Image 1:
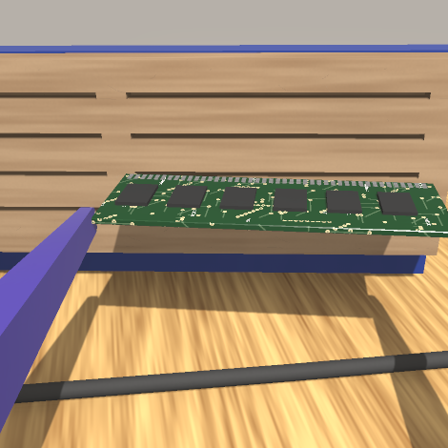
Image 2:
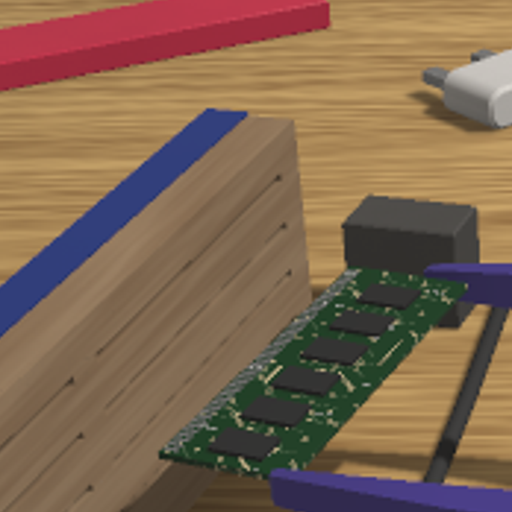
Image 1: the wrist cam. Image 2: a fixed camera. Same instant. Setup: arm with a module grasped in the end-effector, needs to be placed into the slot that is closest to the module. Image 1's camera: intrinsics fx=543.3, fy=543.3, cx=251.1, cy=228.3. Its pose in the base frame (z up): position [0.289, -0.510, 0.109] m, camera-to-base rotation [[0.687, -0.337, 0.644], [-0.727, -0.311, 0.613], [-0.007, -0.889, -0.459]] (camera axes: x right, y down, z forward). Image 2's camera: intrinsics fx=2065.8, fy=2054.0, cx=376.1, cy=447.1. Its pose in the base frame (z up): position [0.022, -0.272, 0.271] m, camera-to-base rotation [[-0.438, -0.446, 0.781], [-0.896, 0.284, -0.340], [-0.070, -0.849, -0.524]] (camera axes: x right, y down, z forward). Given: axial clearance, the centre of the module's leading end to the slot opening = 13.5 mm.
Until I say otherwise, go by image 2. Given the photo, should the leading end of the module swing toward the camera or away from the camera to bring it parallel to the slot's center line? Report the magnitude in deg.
toward, 3 deg
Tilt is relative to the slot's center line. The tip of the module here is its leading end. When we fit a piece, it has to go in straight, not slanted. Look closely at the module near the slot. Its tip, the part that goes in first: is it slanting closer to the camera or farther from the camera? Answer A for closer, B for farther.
B
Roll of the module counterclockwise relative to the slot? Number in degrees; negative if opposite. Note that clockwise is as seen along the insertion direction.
0
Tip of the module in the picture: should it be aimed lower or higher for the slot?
lower
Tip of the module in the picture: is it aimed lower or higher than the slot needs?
higher
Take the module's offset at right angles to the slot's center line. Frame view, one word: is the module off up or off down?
up
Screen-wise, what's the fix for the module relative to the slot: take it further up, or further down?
Take it further down on the screen.
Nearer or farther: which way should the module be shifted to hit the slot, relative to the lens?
Farther
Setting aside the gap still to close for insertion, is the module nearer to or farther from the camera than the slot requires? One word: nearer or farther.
nearer
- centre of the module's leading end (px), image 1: [276, 180]
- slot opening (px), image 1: [275, 175]
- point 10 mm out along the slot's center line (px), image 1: [276, 187]
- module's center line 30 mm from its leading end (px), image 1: [270, 226]
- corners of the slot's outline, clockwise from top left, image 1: [140, 171], [413, 172], [412, 178], [140, 177]
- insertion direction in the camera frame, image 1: [0.03, -0.46, 0.89]
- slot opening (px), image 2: [208, 361]
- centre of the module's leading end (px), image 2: [261, 354]
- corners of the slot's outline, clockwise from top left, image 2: [287, 271], [288, 279], [117, 464], [116, 455]
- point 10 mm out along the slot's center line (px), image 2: [248, 366]
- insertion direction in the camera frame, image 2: [-0.92, -0.14, 0.36]
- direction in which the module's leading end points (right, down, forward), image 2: [-0.90, -0.17, 0.40]
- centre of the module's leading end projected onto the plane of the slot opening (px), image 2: [206, 347]
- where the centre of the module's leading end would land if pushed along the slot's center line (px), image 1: [275, 164]
